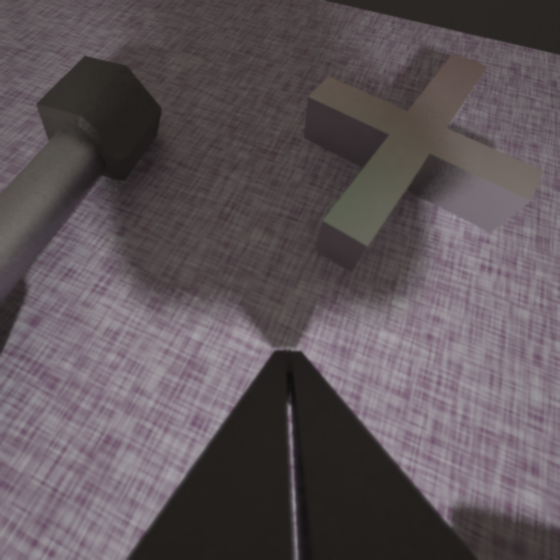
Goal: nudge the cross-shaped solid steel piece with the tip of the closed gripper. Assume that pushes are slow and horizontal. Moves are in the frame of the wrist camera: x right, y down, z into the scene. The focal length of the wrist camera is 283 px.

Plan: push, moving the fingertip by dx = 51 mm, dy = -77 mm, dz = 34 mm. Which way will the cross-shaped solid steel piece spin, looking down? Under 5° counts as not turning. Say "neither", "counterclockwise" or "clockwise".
neither

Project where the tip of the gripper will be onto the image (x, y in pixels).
[383, 197]

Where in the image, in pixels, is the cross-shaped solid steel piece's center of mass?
[407, 152]
